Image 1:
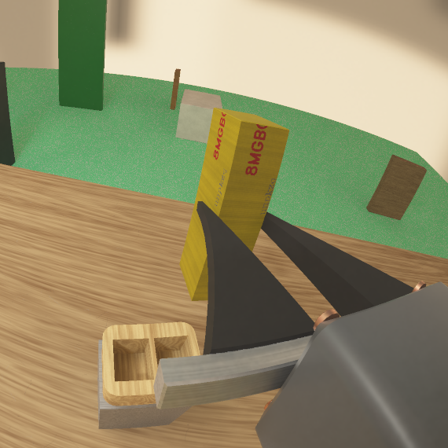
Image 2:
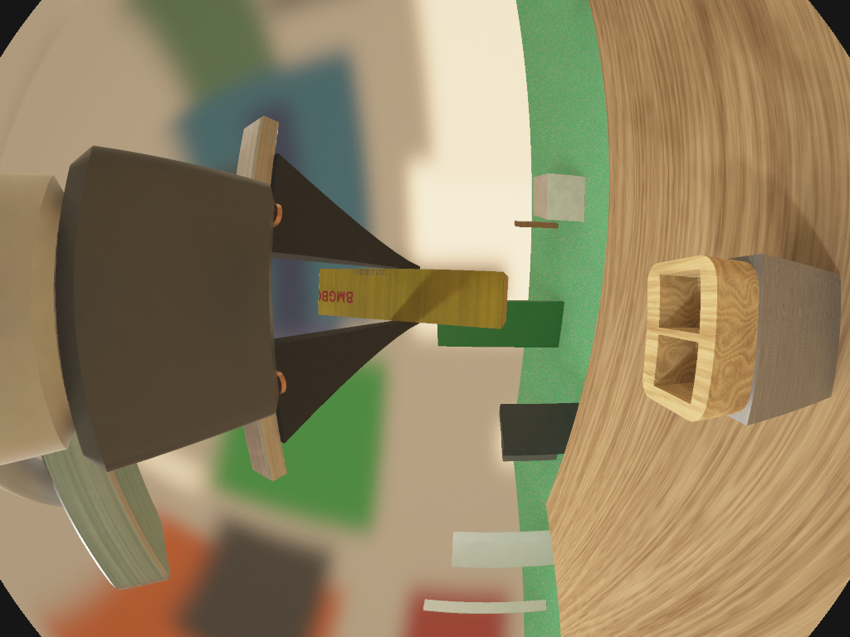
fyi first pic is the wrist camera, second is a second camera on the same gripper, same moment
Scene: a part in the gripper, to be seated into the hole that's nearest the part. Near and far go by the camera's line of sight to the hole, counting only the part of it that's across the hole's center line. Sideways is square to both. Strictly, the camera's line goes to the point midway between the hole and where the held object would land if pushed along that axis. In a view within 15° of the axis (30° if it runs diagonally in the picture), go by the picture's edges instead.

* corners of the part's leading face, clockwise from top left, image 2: (504, 271), (508, 276), (505, 322), (501, 329)
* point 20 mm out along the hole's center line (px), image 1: (181, 344)
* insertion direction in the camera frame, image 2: [0.99, 0.01, -0.14]
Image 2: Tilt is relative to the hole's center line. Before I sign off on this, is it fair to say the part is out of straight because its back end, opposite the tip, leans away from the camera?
Yes
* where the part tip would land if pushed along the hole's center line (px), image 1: (171, 349)
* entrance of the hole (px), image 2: (678, 301)
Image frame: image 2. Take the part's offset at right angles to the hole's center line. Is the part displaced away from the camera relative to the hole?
Yes
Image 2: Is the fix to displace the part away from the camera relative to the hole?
No
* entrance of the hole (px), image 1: (174, 356)
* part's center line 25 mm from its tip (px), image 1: (218, 241)
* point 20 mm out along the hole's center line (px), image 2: (645, 299)
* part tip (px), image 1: (204, 281)
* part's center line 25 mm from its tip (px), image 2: (446, 296)
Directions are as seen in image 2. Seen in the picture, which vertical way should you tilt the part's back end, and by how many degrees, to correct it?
Down, 3°
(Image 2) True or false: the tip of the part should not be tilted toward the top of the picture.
False
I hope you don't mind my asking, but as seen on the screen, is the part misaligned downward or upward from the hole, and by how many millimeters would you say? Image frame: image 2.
Downward, 1.4 mm
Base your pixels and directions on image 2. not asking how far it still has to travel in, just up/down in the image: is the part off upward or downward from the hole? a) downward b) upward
a
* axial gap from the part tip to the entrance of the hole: 83.2 mm
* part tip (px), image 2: (505, 299)
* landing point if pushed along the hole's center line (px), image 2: (671, 303)
